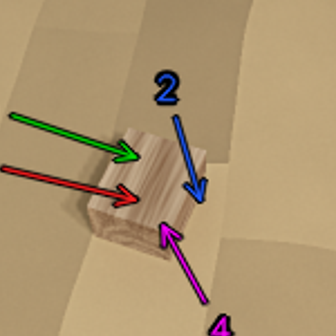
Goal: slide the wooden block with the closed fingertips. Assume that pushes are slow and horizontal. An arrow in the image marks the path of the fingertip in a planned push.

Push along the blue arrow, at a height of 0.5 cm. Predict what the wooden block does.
It slides, and turns clockwise by about 35° (seen from above).

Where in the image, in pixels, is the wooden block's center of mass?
(149, 193)

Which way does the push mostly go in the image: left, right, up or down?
down

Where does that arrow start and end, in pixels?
From (175, 117) to (200, 200)
